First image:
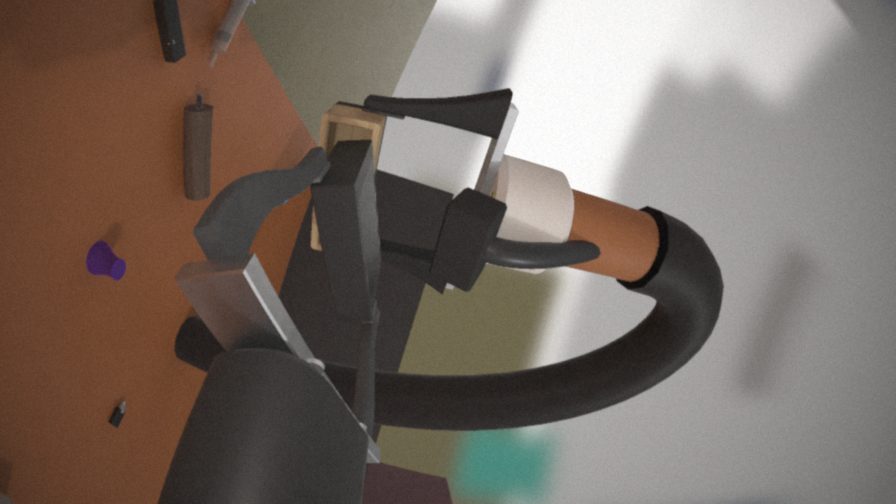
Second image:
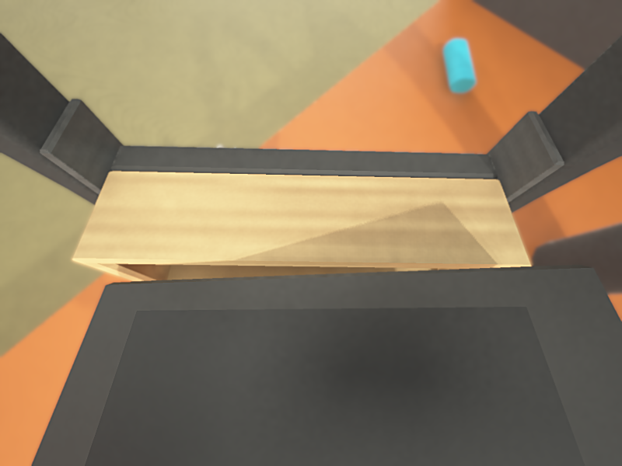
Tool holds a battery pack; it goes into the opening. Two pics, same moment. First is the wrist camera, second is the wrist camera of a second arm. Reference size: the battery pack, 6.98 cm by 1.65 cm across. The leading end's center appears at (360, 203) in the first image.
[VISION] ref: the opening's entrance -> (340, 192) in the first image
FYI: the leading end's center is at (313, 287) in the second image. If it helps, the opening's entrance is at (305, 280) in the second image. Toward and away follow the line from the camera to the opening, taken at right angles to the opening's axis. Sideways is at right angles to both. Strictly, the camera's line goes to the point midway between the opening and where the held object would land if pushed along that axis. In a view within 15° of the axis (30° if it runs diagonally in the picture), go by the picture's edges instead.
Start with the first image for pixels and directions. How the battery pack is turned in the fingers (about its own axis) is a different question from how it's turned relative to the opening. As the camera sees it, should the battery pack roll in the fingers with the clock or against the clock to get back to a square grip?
against the clock

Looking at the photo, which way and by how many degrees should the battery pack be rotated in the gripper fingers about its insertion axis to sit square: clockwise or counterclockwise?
counterclockwise, 10°

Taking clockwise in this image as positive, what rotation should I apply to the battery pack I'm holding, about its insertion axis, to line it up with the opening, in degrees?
+13°

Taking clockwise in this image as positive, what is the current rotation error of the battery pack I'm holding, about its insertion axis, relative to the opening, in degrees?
-13°

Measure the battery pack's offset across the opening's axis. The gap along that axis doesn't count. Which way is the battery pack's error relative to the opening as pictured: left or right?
Right

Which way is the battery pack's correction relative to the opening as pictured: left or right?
Left

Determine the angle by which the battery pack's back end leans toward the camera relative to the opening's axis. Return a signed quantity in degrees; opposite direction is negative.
2

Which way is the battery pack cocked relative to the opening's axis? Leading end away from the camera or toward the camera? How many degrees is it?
Away, 2°
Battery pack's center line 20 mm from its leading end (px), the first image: (354, 224)
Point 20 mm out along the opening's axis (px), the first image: (330, 212)
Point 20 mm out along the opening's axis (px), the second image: (303, 382)
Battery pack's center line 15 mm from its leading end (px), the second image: (311, 388)
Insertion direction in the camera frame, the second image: [0.01, -0.91, 0.41]
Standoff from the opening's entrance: 4 mm
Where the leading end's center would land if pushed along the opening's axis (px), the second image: (313, 265)
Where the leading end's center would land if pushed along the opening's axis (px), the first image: (362, 199)

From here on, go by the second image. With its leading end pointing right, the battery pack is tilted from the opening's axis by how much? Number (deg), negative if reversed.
1

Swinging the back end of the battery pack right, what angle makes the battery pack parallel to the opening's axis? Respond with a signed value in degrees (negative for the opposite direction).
1
